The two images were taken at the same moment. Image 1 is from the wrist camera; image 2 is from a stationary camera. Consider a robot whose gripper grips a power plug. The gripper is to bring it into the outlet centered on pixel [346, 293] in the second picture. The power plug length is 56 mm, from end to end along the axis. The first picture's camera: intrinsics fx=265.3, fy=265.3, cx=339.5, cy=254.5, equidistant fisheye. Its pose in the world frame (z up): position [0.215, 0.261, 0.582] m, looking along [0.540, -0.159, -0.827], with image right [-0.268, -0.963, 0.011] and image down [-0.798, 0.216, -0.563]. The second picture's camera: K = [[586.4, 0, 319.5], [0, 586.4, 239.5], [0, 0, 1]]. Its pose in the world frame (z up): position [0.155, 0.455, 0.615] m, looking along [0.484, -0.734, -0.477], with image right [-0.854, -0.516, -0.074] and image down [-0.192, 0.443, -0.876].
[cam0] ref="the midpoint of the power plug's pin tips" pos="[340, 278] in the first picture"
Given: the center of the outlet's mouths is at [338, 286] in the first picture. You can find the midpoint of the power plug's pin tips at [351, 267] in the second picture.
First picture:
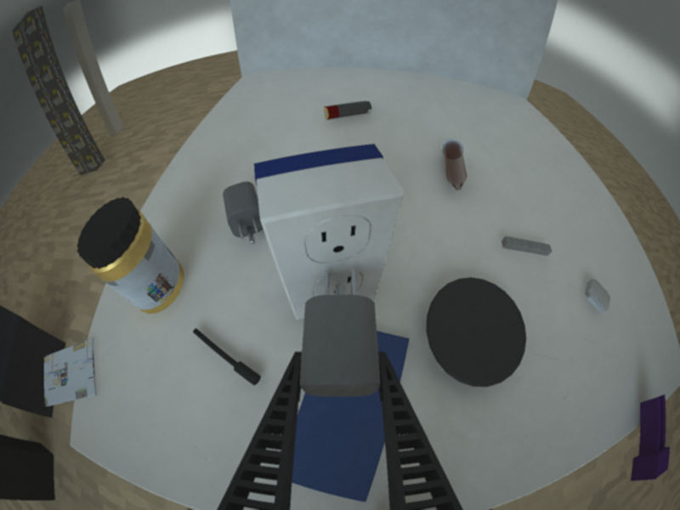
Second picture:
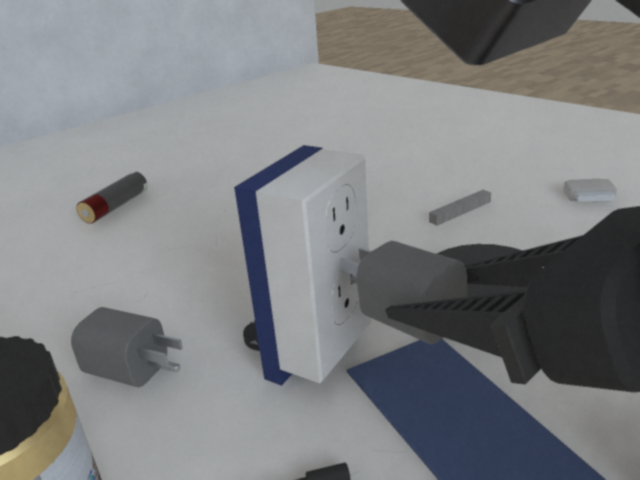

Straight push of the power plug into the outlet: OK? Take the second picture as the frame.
Not yet. Swing the power plug's rear end 6° up in the image and 15° away from the camera, pivoting on its tip. Move the power plug 13.3 mm down in the image and 10.2 mm away from the camera. Then push it straight in.
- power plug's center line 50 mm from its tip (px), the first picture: [340, 376]
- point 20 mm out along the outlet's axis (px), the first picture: [348, 318]
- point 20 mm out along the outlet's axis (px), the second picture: [381, 303]
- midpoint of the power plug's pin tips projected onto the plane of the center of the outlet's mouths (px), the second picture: [344, 265]
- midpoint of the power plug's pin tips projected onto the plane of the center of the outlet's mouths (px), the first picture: [337, 271]

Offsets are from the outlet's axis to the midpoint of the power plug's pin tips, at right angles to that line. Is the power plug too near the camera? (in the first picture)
Yes

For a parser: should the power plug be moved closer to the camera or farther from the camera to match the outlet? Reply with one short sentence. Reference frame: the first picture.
It should be moved farther from the camera.
